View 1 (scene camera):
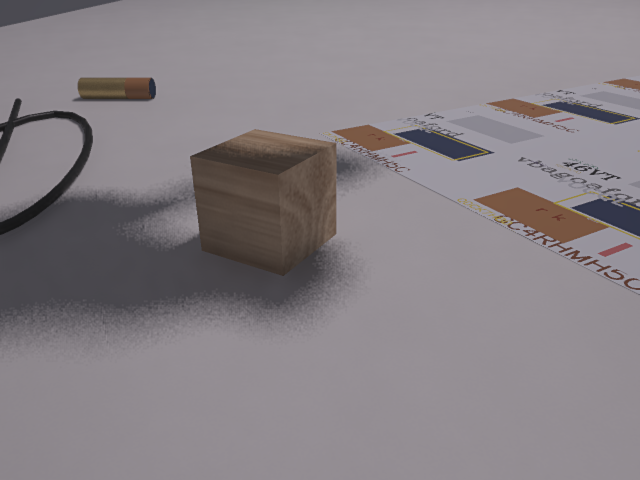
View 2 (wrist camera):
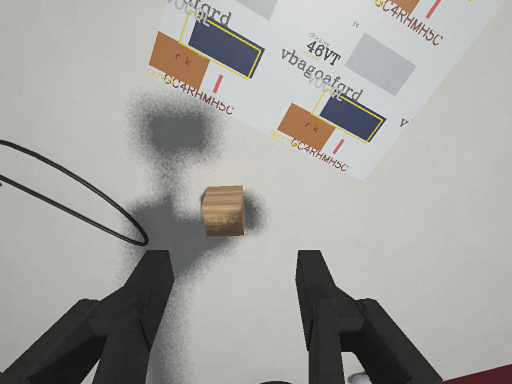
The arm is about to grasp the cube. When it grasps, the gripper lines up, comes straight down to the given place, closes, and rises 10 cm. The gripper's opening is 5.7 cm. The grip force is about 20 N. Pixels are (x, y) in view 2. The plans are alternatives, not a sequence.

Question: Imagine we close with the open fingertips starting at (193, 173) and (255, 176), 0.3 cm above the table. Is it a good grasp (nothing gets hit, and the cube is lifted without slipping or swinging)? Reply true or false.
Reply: false

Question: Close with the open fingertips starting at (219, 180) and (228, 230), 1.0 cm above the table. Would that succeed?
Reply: Yes

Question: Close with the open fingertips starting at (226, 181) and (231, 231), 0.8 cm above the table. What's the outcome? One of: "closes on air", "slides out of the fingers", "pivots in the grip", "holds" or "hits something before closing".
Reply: holds

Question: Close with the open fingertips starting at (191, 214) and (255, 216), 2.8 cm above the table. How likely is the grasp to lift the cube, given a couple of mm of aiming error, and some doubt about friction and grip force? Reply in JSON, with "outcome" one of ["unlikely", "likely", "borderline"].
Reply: {"outcome": "likely"}

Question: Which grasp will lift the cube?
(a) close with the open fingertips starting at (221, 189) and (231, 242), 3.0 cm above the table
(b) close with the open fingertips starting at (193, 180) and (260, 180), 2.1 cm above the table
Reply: (a)

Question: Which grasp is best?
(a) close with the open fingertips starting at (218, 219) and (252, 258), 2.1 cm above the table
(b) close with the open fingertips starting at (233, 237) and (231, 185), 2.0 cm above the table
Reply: (b)

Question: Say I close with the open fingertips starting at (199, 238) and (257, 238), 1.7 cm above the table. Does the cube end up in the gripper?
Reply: No

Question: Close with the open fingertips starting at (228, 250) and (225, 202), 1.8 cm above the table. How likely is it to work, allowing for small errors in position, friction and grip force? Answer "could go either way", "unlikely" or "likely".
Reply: unlikely

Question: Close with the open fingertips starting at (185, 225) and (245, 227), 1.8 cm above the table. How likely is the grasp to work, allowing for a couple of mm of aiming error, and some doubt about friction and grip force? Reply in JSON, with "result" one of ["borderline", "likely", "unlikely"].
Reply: {"result": "borderline"}
